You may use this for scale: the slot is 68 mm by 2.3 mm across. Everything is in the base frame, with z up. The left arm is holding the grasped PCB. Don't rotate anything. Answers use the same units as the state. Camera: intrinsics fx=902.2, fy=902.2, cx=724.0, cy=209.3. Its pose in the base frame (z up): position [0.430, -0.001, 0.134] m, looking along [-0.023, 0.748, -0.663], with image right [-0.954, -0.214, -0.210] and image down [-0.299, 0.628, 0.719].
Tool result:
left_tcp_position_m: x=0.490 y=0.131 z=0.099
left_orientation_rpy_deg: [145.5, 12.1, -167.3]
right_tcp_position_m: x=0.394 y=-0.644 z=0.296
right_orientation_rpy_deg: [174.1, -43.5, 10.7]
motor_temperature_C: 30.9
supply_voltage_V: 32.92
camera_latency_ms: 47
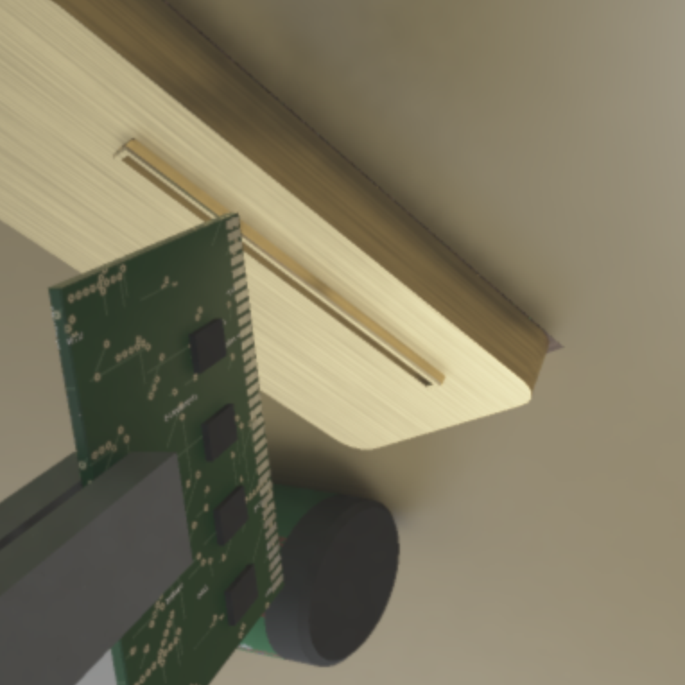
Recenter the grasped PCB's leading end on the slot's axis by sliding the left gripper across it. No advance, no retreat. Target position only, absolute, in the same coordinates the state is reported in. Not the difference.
x=0.495 y=0.127 z=0.099
